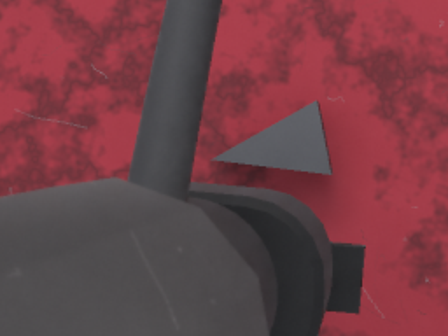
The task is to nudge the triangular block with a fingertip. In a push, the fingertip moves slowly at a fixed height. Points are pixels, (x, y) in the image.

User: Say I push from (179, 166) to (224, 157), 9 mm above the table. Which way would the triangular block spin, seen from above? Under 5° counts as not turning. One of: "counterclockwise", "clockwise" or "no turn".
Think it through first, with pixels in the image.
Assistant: In the image, it goes mostly right.
The center of mass is at (288, 145).
The push's line passes through the center of mass.
Pushing right, through the center of mass, slides it with almost no turn.
Answer: no turn
